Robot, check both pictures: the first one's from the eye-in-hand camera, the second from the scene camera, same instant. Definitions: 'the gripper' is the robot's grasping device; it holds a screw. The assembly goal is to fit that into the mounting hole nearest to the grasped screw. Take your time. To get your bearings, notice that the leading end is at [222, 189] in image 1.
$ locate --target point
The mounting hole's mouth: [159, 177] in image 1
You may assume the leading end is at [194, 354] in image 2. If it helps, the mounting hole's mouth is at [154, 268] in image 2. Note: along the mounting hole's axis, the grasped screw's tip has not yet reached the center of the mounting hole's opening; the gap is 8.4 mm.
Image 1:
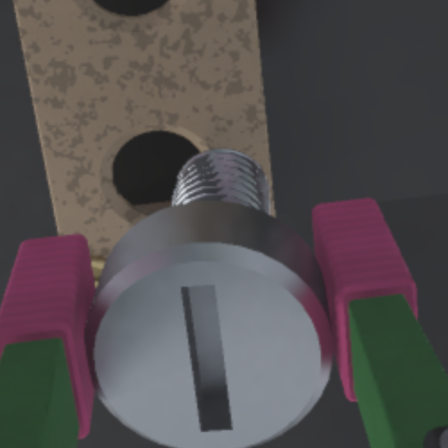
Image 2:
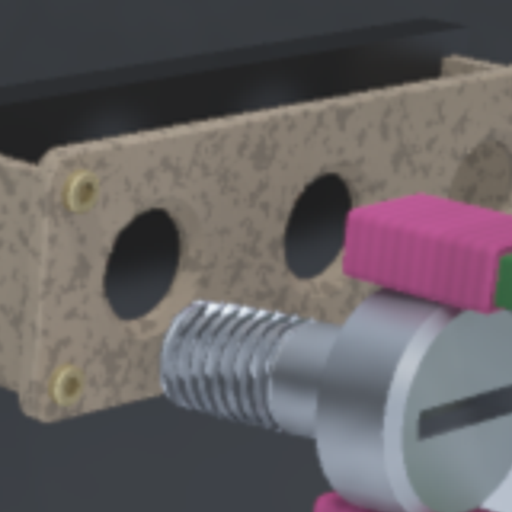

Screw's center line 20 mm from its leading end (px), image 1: [217, 248]
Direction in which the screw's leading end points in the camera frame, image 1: [0.00, -0.36, 0.93]
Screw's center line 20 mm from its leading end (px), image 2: [305, 377]
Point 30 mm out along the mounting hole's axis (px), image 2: [317, 318]
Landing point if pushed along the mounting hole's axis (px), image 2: [150, 340]
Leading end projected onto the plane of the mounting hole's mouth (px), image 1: [219, 167]
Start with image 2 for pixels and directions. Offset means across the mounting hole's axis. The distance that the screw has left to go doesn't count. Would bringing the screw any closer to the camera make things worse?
No
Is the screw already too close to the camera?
No
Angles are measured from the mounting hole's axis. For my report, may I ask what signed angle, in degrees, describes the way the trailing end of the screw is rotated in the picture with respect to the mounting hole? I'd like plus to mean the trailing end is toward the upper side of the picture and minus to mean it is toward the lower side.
+5°
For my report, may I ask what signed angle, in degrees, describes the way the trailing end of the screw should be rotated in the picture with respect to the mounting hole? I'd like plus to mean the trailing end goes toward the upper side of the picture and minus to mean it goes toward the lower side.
-5°
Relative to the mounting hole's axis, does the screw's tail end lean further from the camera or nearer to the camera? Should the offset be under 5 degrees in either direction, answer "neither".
neither
